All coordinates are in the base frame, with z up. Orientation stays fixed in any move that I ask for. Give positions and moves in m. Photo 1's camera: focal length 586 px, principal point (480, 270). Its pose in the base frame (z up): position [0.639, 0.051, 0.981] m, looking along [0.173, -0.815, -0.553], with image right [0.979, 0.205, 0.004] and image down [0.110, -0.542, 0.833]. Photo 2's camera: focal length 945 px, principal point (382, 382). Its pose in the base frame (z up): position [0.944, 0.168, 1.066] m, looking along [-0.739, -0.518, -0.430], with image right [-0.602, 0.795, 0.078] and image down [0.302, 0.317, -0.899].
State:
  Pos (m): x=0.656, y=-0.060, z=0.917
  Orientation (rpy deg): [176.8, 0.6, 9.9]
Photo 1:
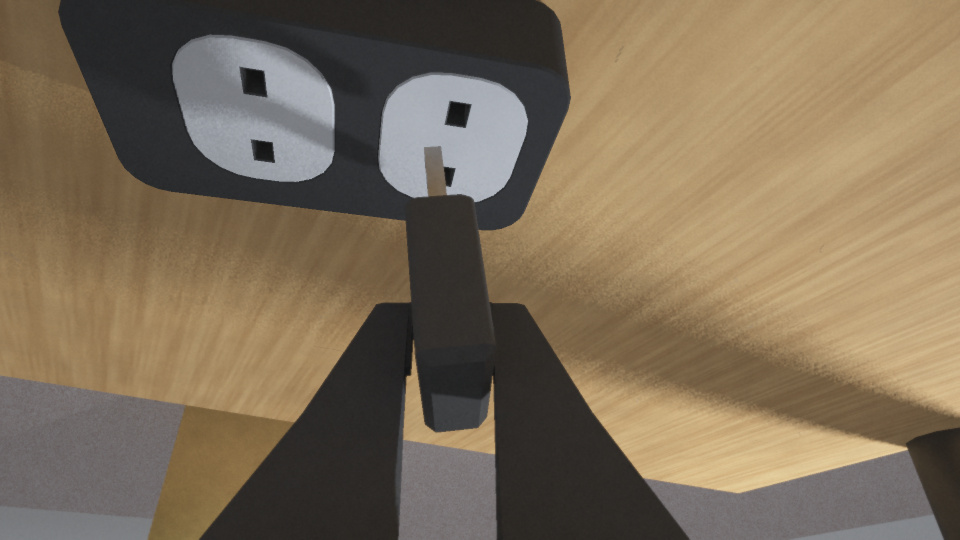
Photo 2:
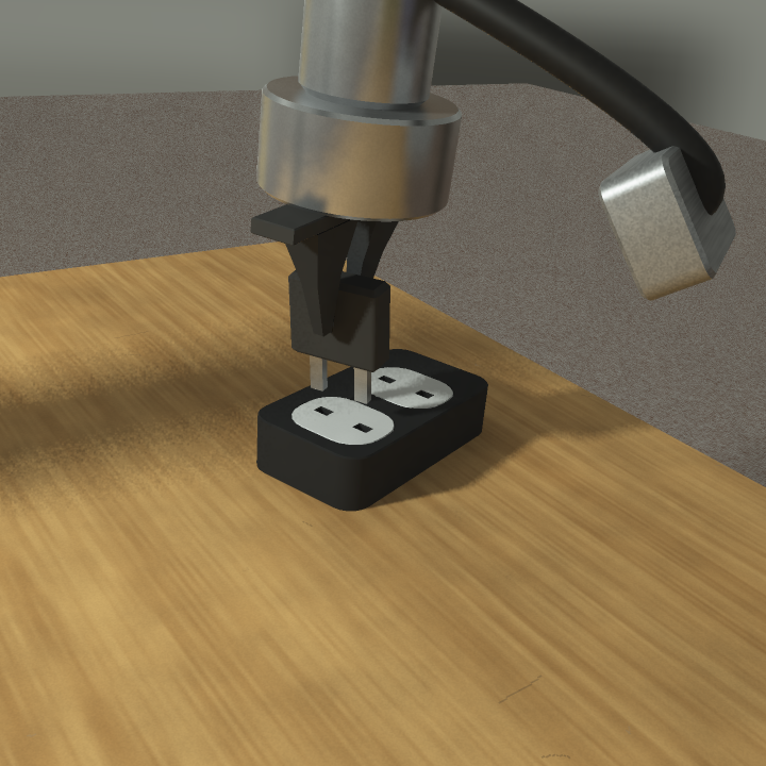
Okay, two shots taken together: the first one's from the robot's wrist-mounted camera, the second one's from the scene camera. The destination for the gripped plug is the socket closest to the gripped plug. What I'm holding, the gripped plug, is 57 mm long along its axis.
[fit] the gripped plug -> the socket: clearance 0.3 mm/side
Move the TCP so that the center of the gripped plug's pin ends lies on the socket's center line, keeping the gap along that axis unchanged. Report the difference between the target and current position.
x=0.003, y=0.005, z=0.000
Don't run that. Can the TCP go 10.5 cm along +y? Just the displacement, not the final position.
x=0.000, y=0.105, z=0.000
